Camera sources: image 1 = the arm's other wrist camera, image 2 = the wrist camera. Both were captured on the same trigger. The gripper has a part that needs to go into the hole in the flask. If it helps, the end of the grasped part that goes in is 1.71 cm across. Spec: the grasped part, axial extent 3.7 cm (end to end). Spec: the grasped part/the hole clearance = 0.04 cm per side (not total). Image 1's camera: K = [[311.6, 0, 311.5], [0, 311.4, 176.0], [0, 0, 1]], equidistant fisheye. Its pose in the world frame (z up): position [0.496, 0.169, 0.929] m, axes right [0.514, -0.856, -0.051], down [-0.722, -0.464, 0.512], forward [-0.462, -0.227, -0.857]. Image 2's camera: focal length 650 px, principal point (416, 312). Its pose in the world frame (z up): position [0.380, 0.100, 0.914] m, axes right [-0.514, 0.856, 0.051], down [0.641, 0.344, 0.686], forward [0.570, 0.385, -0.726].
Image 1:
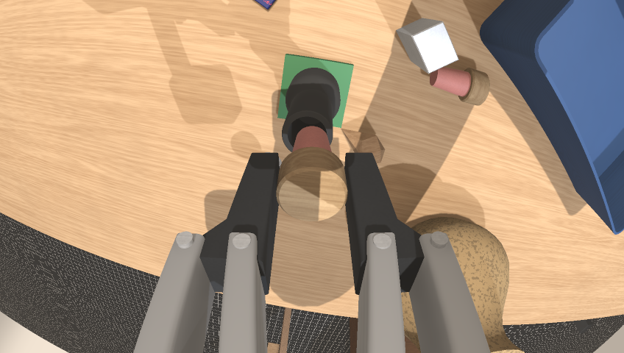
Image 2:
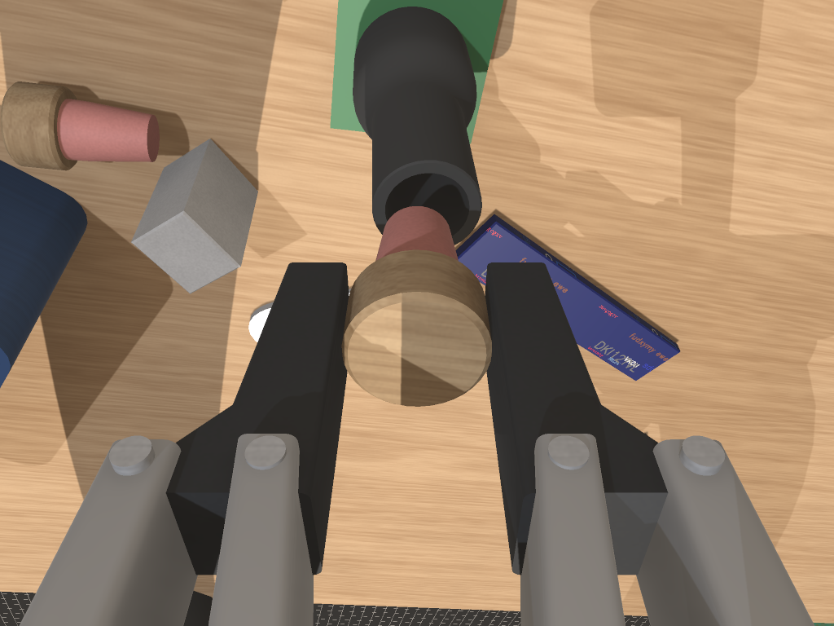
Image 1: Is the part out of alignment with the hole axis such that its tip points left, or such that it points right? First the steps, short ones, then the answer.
Tip at (311, 140)
30 mm back along its center line: (311, 183)
If it were straight, that would be at (307, 176)
The difference has a component of 5.6 px right
At about 2.89 px/mm, that's 5.6 / 2.89 = 1.9 mm
Its tail end leans asin(1.9 / 30) = 4° that way, so its tip points left
=> left

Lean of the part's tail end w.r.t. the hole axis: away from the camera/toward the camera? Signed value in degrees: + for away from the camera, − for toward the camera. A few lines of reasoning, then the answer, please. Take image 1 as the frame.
If it were straight, the part would be seen about 24° from end-on
It's seen about 30° from end-on
Its tail end leans 30 - 24 = 6° away from the camera, so its tip points toward the camera
=> 6

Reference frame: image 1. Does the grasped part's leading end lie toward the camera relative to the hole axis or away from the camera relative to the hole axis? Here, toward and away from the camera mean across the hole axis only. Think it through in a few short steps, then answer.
Image 1: tip at (311, 140), hole at (307, 135)
Image 2: tip at (417, 236), hole at (427, 210)
Let g be the gap along the axis, d the offset away from image 1's camera, and s the offset to the right in image 1
s ≈ 2.4 mm
In image 1 it looks 1.8 mm out along the axis: 0.4 g + 0.92 d - 0.02 s = 1.8
In image 2 it looks 5.0 mm out along the axis: 0.57 g - 0.8 d - 0.19 s = 5.0
Solving: g = 7.7 mm, d = -1.3 mm
=> toward
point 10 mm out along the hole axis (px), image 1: (305, 144)
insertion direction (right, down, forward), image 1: [0.05, -0.51, 0.86]
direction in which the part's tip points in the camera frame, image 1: [0.00, -0.60, 0.80]
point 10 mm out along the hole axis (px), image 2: (430, 238)
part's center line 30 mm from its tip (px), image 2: (417, 327)
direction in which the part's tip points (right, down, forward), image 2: [0.00, -0.60, 0.80]
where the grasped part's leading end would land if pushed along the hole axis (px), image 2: (415, 214)
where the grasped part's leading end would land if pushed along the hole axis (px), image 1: (312, 133)

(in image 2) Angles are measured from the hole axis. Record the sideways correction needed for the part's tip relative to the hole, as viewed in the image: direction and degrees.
Left, 2°

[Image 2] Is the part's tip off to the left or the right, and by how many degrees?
The right, 2°
